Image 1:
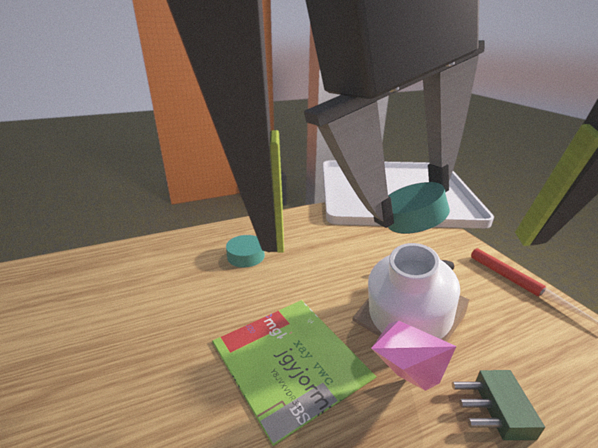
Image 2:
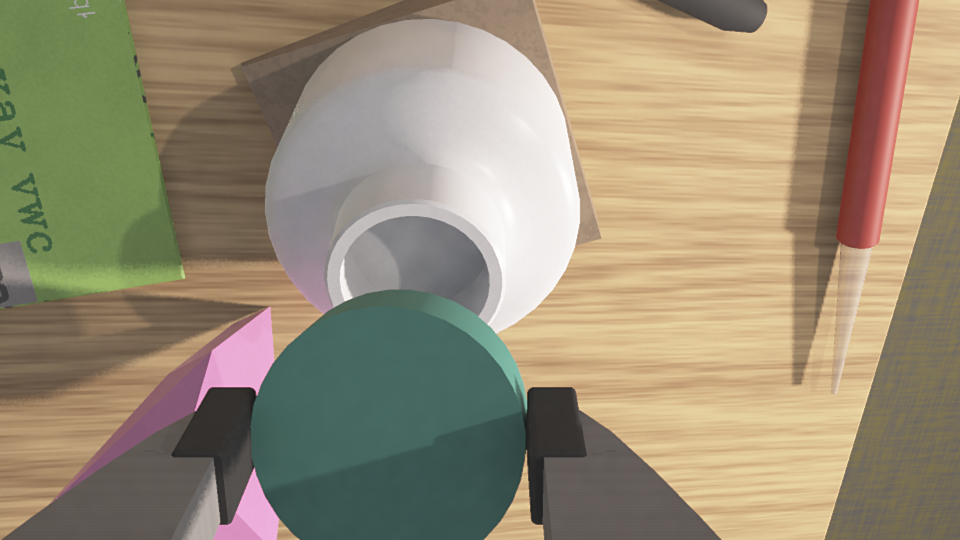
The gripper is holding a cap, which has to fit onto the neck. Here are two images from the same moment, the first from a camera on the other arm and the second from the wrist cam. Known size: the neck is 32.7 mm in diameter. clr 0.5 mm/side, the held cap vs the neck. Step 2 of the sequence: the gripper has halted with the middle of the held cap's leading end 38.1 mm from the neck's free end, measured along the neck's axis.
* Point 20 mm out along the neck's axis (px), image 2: [407, 345]
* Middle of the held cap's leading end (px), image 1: [417, 217]
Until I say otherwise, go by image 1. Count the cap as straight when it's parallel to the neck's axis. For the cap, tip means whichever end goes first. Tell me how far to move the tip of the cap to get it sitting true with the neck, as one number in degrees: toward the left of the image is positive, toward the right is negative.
18°
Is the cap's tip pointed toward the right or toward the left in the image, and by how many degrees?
Toward the right, 18°
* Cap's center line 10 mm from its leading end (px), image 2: [391, 433]
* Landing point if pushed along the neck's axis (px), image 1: [414, 259]
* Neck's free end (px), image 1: [414, 259]
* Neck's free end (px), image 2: [415, 282]
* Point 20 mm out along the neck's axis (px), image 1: [415, 238]
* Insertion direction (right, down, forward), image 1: [0.16, 0.73, 0.66]
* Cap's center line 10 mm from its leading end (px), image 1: [413, 202]
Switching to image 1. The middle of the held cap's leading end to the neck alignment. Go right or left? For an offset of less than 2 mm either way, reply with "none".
none
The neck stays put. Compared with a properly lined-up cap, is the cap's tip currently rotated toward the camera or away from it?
The tip is rotated 12° toward the camera.
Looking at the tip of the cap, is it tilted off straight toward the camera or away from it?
Toward
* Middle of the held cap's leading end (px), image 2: [401, 413]
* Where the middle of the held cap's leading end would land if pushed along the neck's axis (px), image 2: [416, 282]
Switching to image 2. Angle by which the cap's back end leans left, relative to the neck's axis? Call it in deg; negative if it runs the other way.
6
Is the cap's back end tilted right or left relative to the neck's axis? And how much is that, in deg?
6° left
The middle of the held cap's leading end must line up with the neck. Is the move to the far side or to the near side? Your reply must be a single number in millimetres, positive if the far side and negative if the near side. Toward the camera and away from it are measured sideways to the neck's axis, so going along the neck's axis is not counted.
0.2
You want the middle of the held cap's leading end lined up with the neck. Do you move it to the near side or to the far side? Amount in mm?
0.2 mm to the far side
